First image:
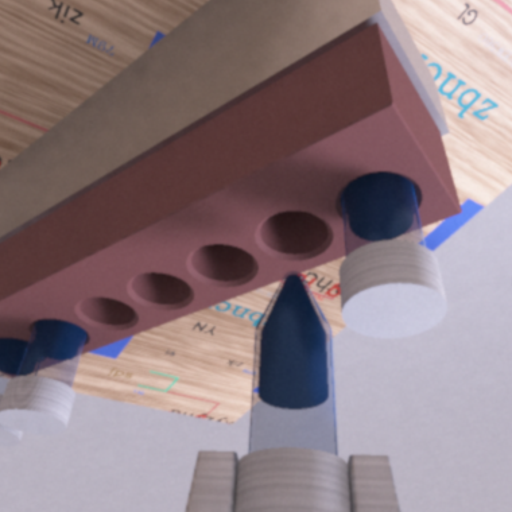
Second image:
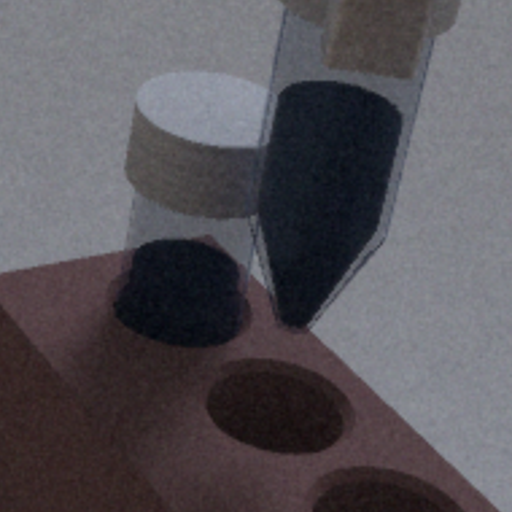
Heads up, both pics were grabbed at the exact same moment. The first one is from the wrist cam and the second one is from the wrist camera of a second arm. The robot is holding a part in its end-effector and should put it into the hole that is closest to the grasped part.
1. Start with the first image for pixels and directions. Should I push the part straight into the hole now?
Yes. It's lined up and straight, so guide it straight in.
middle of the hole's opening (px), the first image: [294, 237]
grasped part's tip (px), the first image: [293, 276]
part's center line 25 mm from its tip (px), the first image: [293, 360]
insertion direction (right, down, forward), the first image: [0.04, -0.76, 0.64]
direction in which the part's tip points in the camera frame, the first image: [0.04, -0.76, 0.65]
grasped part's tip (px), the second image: [293, 324]
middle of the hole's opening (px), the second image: [276, 404]
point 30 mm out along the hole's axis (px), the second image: [316, 226]
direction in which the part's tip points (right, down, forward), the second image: [-0.10, 0.86, 0.50]
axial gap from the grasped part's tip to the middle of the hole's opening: 14 mm
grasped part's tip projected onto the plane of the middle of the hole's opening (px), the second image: [275, 404]
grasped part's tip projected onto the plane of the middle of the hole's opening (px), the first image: [293, 236]
